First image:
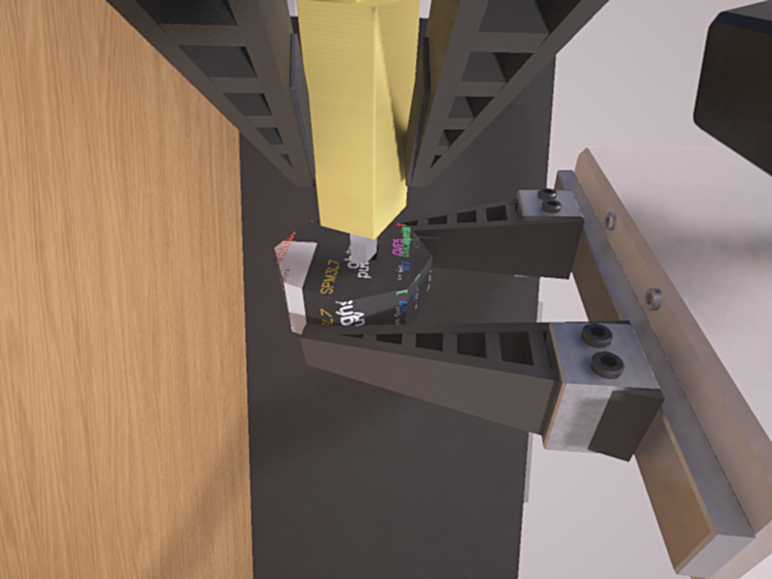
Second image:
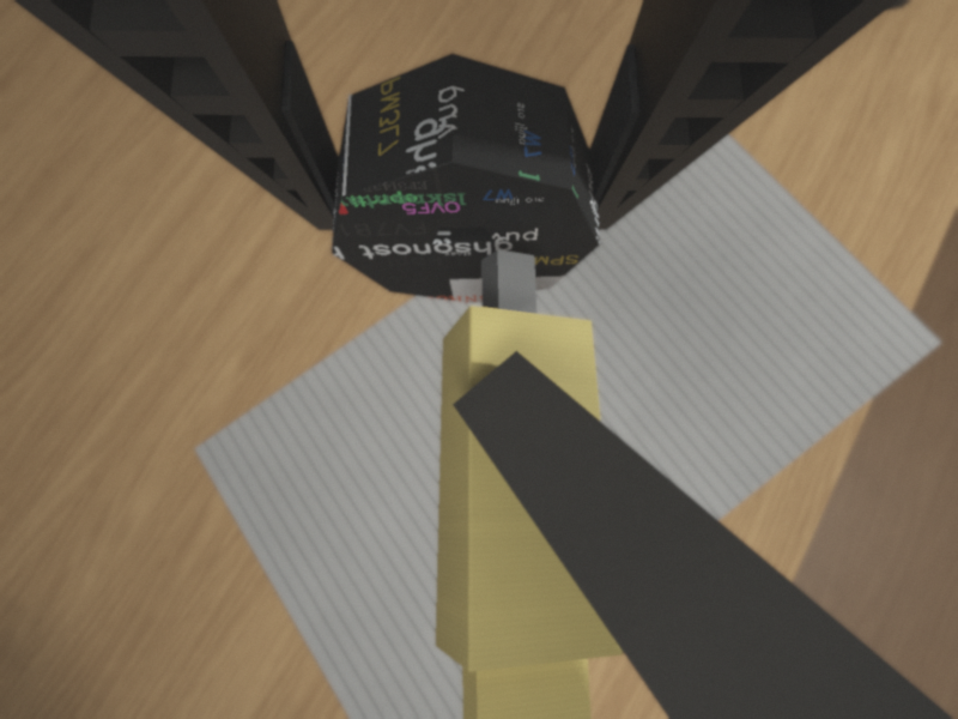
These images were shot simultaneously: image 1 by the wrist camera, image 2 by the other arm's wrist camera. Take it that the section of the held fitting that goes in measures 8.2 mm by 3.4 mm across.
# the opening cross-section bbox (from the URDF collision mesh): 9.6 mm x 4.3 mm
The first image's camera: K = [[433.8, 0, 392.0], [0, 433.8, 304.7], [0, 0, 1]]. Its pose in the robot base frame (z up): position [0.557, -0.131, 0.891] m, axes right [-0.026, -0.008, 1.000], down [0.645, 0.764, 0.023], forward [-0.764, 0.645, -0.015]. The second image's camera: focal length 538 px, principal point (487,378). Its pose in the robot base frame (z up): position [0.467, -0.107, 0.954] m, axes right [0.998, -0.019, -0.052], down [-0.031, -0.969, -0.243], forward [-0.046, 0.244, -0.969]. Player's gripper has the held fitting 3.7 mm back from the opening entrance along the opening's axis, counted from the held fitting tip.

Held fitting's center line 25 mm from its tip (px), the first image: (364,156)
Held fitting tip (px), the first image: (365,255)
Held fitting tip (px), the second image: (511,257)
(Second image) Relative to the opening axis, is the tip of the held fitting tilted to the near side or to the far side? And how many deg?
0°
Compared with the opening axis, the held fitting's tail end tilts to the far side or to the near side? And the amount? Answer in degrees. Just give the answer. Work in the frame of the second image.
0°
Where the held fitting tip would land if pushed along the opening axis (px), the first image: (365,268)
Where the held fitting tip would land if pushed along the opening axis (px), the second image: (510,235)
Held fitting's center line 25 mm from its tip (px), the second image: (517,426)
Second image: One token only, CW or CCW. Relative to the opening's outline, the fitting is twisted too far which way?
CW
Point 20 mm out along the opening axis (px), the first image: (368,181)
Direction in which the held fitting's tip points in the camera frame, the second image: [-0.02, -0.96, 0.27]
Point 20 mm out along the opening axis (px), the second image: (464,365)
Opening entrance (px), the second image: (463,235)
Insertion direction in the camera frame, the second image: [-0.02, -0.96, 0.27]
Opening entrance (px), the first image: (369,252)
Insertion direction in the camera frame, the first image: [-0.03, 0.76, 0.65]
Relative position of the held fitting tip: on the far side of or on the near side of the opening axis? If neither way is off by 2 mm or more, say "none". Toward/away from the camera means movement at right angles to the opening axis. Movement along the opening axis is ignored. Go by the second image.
none
